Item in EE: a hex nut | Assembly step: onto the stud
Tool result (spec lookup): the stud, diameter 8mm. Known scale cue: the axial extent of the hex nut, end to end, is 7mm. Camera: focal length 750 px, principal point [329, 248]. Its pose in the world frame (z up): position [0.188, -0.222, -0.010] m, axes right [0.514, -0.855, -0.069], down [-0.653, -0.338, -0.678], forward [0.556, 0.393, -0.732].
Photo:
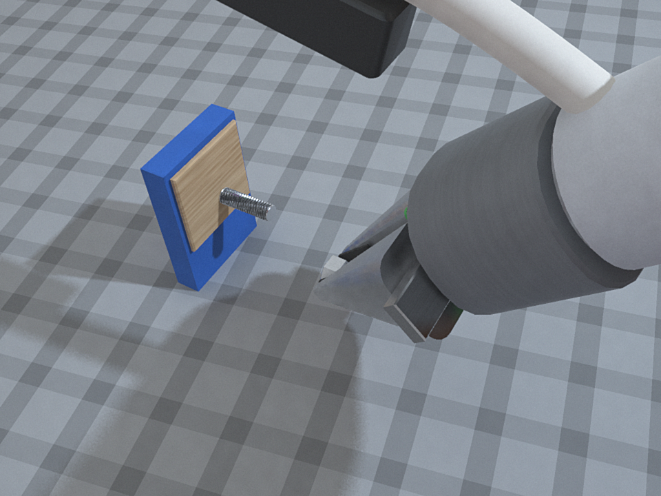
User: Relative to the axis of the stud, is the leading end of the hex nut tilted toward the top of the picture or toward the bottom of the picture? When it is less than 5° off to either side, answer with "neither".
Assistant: neither
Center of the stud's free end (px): [271, 213]
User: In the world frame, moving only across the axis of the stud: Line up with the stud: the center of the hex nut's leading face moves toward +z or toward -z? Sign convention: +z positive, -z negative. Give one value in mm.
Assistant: 7.5
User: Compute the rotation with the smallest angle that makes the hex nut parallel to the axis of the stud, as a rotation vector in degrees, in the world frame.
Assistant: [-1, 0, 0]
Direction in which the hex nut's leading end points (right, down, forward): [-0.86, -0.35, 0.38]
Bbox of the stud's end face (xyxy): [266, 205, 276, 221]
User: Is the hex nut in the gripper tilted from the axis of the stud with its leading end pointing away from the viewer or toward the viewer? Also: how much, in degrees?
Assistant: 1° toward
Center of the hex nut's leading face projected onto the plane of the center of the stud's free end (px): [259, 242]
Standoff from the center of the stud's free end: 35.8 mm
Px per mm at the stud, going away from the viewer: 1.1
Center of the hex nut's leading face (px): [328, 270]
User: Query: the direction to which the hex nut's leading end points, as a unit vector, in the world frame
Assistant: [0.00, 1.00, 0.02]
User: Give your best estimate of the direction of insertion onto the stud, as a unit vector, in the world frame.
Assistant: [0.00, 1.00, 0.00]
